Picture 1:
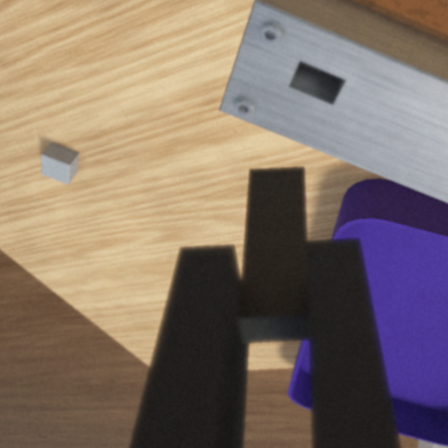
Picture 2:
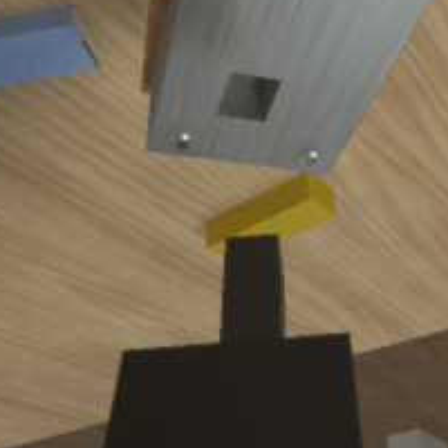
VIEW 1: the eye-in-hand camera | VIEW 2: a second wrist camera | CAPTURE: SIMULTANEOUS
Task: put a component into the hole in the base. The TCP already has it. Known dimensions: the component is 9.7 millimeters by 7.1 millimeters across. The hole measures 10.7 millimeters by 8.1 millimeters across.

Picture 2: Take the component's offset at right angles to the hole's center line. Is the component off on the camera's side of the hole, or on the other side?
the other side
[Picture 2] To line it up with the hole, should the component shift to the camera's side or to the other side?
the camera's side
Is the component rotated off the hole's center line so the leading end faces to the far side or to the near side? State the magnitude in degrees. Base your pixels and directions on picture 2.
14.2 degrees to the far side
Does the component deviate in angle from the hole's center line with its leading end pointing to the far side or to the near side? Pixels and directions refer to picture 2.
far side
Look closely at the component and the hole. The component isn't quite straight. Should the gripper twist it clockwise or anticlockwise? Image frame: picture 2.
clockwise
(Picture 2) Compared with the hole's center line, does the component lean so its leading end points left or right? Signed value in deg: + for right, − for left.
1.5
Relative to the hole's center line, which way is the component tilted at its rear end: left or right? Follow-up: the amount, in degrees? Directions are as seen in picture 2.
1.5 degrees left
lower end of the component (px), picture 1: (278,181)
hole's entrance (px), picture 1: (316,83)
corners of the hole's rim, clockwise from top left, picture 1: (299,60), (346,80), (333,105), (288,86)
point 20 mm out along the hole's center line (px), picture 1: (294,148)
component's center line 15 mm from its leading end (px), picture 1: (276,253)
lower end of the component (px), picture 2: (255,259)
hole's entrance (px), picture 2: (248,98)
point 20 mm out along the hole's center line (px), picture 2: (250,206)
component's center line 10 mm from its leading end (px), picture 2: (255,319)
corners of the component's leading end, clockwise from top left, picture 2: (225,237), (278,233), (284,280), (234,284)
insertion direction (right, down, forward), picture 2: [-0.07, -0.81, 0.58]
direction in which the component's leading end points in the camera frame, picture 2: [-0.06, -0.64, 0.77]
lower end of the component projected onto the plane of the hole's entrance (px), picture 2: (252,102)
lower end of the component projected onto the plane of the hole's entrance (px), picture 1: (311,84)
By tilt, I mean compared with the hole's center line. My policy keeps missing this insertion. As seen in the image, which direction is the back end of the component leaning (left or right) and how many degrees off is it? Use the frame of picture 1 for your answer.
Right, 13.7 degrees
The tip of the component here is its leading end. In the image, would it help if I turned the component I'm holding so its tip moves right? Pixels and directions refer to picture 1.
Yes
